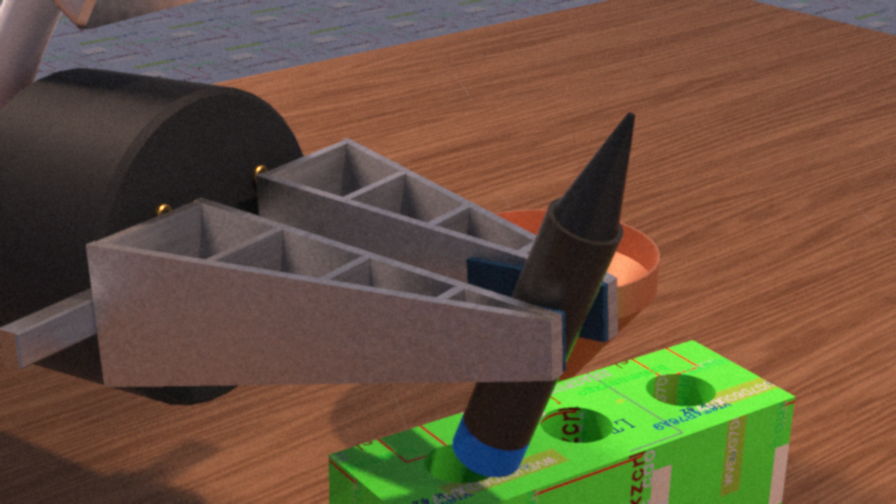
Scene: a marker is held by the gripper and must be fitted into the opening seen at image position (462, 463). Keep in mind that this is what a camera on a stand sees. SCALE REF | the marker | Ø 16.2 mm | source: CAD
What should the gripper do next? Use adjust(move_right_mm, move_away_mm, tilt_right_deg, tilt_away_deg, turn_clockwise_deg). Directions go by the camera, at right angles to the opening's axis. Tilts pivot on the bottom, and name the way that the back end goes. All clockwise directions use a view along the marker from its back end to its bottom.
adjust(-5.3, 20.6, -16, 11, 0)
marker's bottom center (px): (485, 454)
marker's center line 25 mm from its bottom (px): (520, 371)
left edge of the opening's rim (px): (424, 461)
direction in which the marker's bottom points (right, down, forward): [-0.29, 0.79, 0.54]
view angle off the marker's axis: 51 deg
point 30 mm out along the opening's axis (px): (465, 351)
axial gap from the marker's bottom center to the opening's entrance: 14.6 mm
